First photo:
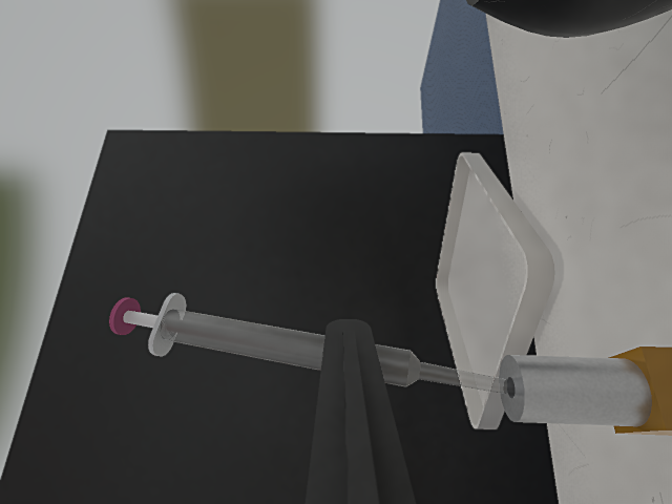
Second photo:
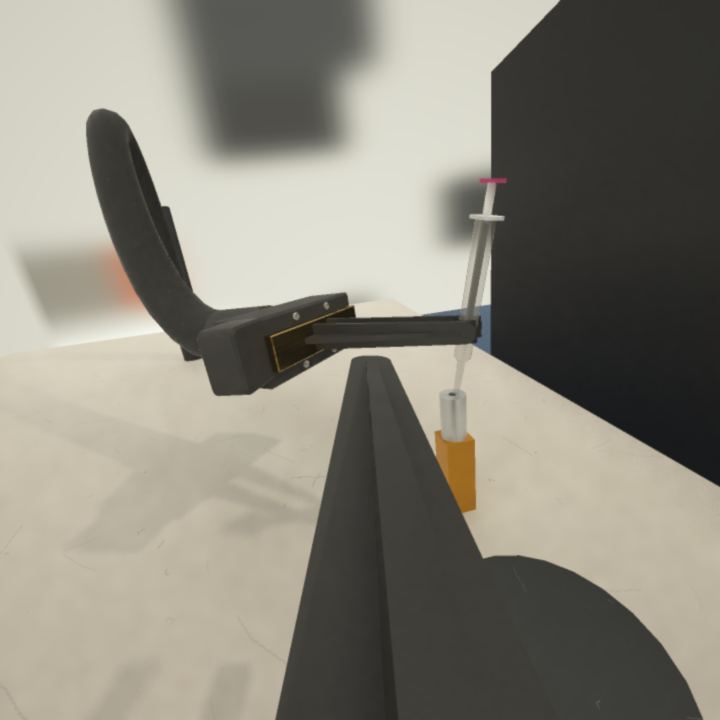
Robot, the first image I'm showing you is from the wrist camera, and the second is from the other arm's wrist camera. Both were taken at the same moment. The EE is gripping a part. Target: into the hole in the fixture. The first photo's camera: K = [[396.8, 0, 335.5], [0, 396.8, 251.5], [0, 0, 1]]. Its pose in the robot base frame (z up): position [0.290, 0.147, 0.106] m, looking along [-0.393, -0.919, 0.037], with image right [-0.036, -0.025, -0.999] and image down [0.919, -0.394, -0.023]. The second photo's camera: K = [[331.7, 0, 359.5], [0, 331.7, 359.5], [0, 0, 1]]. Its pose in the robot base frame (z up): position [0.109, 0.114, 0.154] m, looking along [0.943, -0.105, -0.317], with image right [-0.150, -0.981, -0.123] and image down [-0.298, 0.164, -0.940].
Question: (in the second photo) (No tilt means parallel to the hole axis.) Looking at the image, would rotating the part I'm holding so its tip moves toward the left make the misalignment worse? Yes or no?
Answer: Yes
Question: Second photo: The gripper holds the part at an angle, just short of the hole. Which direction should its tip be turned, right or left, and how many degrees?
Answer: Right, 10 degrees
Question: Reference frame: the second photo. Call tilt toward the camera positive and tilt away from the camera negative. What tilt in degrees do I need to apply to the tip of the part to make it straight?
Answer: +6°
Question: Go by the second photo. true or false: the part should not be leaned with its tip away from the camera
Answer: true
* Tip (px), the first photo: [505, 386]
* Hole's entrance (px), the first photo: [510, 387]
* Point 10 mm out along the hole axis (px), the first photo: [469, 386]
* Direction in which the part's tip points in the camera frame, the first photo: [0.97, 0.13, -0.20]
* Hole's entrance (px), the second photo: [452, 394]
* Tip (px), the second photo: [456, 393]
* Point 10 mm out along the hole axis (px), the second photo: [451, 378]
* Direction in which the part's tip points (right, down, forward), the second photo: [-0.01, 0.89, 0.45]
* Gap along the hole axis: 0.5 mm
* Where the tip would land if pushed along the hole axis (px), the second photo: [456, 393]
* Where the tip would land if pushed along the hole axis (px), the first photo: [507, 386]
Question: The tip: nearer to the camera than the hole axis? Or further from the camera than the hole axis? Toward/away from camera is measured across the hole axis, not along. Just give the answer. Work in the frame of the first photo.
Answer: Further
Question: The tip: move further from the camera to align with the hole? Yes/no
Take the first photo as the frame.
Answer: No
